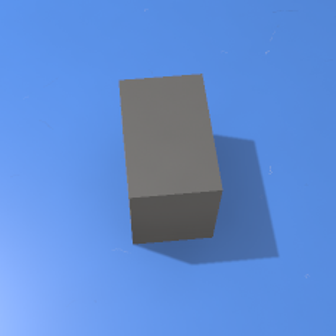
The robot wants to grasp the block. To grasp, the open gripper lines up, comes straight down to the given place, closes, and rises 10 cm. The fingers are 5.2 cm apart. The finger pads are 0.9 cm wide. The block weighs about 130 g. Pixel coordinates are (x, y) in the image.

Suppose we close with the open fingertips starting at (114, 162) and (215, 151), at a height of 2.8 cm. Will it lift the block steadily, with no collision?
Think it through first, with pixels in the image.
Way in: clear.
The fingers overlap it by 2.2 cm from their tips.
Width at the pads: 4.1 cm
Once gripped, the pads press on it head-on.
Weight: about 130 g
Center of mass: (166, 160), 0.2 cm horizontally from the middle of where it's gripped
The pads can hold that.
Answer: Yes
